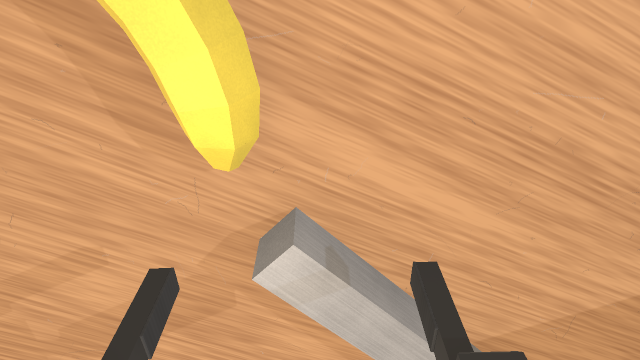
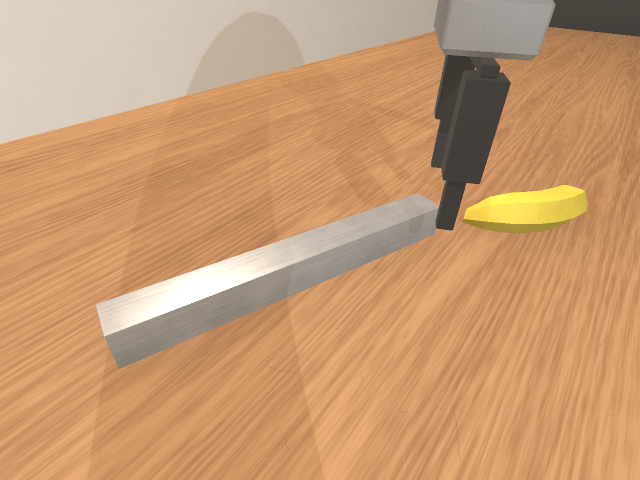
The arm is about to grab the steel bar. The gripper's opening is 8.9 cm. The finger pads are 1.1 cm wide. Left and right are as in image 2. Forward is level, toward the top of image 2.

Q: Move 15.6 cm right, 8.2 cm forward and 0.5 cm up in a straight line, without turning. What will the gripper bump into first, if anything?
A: Nothing
